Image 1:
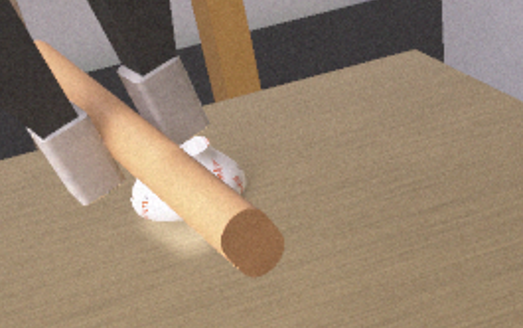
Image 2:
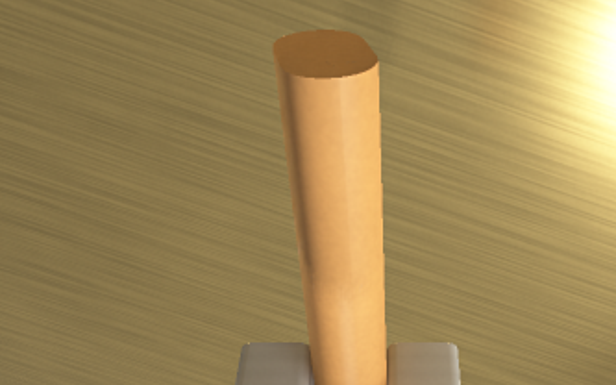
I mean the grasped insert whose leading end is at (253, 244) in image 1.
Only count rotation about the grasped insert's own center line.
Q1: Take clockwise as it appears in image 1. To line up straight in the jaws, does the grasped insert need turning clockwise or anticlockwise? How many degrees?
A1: Clockwise, 15°
